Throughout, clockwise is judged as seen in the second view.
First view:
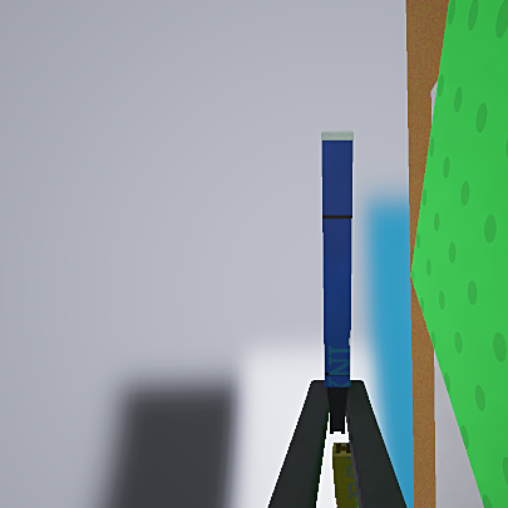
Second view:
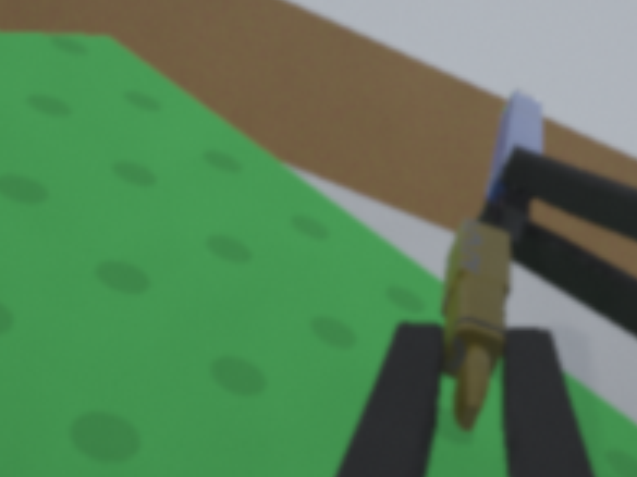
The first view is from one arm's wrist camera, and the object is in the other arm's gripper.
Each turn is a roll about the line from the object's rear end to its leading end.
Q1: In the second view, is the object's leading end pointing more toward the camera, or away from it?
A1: Away
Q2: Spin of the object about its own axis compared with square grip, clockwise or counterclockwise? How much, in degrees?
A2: Clockwise, 19°
